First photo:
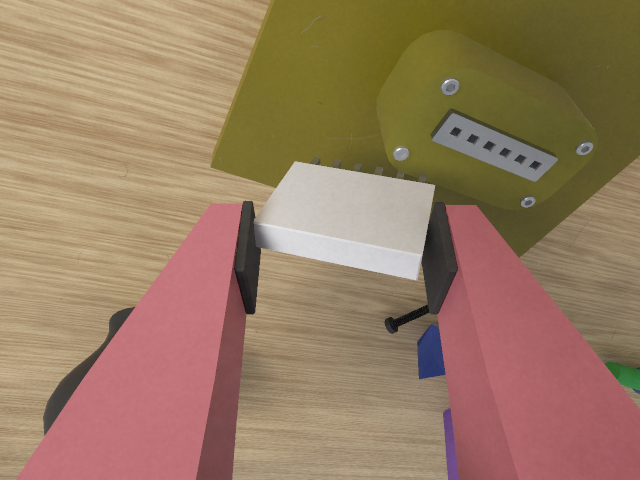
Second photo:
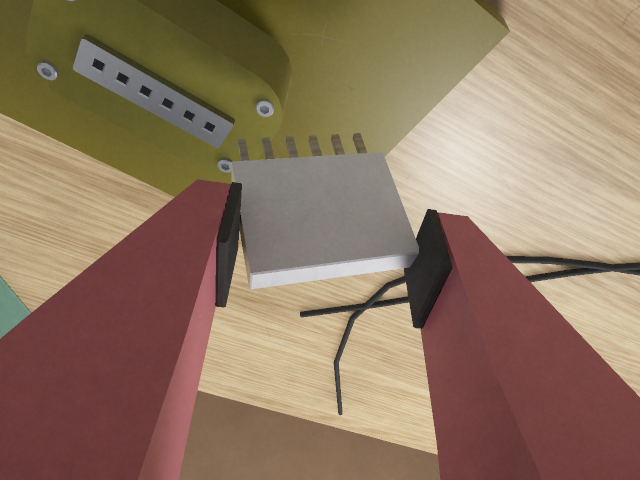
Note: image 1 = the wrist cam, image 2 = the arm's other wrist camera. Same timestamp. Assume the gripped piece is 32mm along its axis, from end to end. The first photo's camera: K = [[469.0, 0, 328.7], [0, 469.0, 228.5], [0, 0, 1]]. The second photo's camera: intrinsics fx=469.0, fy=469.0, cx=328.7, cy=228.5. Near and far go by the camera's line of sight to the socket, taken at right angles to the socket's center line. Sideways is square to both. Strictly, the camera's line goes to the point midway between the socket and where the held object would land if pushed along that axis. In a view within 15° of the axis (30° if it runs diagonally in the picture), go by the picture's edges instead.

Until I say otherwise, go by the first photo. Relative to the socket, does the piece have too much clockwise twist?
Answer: No.
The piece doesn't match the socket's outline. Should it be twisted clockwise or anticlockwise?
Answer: clockwise
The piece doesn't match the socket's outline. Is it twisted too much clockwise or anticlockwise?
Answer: anticlockwise
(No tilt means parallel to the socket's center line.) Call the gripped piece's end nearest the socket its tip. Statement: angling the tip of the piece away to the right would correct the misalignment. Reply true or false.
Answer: false
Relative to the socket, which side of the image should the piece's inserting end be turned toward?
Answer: Left
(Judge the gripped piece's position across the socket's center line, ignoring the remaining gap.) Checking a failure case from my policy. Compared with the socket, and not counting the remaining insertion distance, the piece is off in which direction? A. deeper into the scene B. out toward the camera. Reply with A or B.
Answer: B
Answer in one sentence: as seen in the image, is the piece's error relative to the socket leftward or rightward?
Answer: Its error is leftward.
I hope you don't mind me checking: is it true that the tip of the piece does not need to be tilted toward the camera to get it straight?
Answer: No
